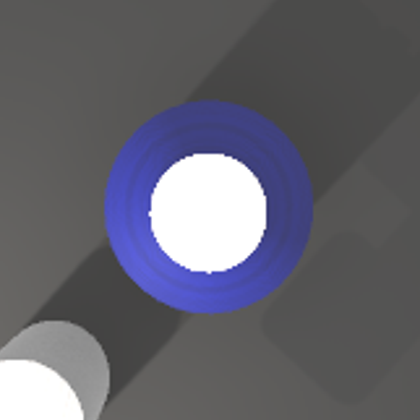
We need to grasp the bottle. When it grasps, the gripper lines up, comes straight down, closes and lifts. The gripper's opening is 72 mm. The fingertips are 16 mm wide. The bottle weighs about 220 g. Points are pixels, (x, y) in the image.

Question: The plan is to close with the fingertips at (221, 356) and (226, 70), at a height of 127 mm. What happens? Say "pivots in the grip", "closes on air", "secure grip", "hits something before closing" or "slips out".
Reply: secure grip
